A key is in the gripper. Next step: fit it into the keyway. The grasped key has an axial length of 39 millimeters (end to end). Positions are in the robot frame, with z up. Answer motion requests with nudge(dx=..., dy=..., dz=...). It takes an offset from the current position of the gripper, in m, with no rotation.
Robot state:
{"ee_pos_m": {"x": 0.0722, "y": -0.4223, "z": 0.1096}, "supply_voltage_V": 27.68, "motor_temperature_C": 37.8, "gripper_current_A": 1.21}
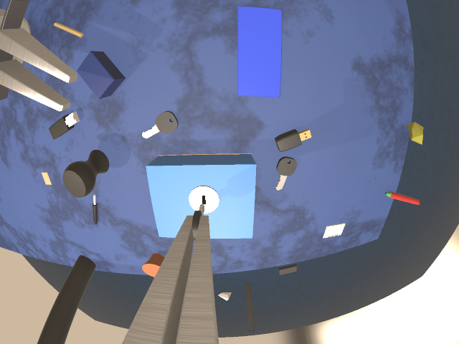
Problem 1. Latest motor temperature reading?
37.8 C
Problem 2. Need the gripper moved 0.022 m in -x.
nudge(dx=-0.0220, dy=0.0000, dz=0.0000)
